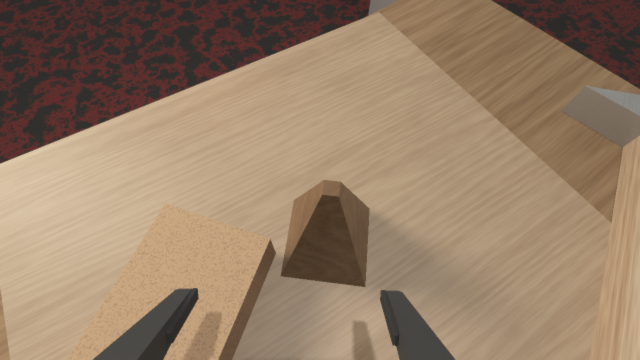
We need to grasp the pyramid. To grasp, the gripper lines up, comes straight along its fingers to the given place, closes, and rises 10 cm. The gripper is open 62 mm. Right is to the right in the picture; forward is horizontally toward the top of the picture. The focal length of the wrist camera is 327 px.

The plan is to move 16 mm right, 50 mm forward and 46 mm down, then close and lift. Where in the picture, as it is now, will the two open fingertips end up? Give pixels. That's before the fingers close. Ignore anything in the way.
(271, 212) and (386, 213)

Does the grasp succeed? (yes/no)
yes

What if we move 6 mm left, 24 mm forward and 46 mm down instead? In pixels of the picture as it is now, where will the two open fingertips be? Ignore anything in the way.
(223, 260) and (347, 261)

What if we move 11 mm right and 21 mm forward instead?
(237, 233) and (403, 235)

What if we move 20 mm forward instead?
(208, 236) and (375, 238)
